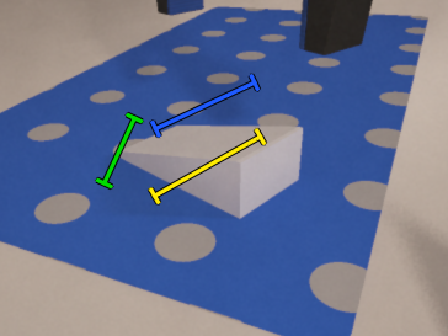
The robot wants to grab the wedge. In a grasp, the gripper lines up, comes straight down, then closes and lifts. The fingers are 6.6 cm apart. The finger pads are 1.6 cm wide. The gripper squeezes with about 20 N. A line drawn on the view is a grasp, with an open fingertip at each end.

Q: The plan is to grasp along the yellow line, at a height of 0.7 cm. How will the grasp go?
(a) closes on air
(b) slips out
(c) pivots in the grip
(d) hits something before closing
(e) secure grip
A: e
